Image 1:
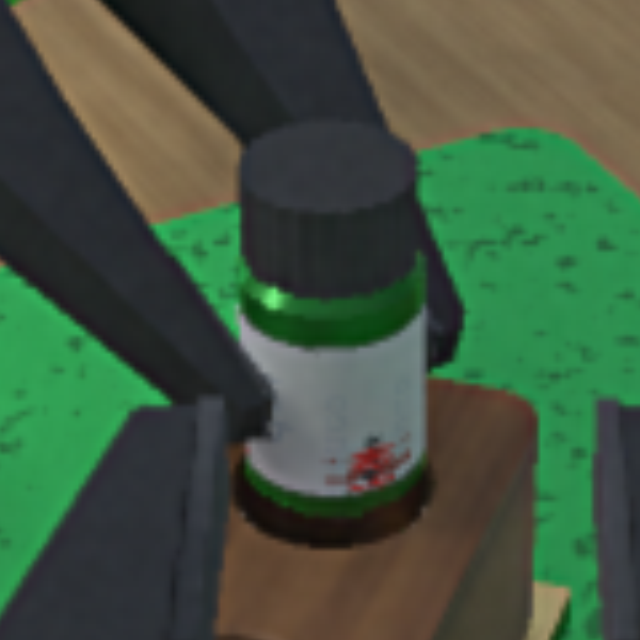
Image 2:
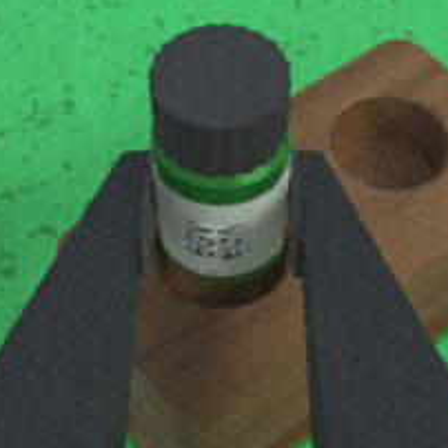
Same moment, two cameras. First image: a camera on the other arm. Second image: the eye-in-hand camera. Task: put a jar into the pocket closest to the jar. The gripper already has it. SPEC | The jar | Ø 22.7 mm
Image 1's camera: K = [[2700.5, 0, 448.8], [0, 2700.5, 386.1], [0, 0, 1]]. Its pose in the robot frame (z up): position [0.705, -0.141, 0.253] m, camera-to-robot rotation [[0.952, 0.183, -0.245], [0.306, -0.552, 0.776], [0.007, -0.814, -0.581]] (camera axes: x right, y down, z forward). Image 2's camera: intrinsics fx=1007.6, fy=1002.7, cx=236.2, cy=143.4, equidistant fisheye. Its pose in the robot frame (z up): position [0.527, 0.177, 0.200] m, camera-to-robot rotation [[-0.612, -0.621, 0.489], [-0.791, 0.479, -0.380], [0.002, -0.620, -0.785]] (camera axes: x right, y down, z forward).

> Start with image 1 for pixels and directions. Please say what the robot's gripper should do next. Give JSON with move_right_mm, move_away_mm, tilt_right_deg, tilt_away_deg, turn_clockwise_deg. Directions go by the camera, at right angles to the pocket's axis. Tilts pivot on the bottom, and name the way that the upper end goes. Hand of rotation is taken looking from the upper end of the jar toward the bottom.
{"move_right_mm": -0.3, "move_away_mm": 0.7, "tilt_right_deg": 0, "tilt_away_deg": 0, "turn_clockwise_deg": 0}
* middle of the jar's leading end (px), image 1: (334, 471)
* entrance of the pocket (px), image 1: (332, 483)
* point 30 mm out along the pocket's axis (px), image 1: (328, 288)
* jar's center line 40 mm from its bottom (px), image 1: (329, 203)
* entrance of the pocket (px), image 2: (222, 248)
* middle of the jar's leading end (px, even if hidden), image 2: (223, 237)
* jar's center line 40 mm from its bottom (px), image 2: (220, 96)
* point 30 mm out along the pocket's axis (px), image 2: (221, 149)
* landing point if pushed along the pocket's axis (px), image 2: (223, 244)
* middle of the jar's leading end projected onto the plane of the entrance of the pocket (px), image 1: (335, 486)
